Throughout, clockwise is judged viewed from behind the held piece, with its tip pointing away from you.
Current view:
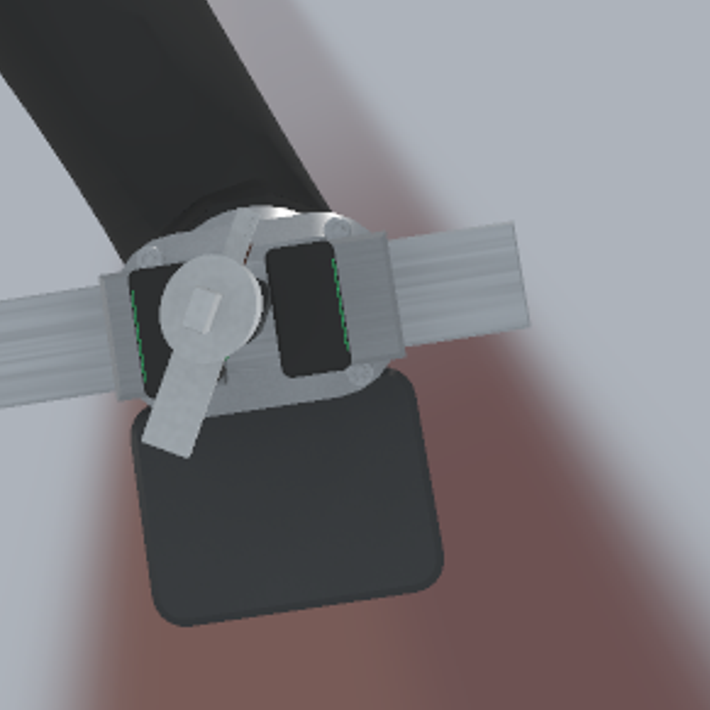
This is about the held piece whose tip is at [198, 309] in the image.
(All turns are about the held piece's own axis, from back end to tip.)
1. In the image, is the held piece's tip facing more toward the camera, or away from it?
toward
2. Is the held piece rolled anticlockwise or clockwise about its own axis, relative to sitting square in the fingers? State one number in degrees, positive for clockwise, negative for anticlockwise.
-28.5
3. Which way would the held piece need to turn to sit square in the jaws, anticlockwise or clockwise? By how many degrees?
clockwise, 28.5 deg
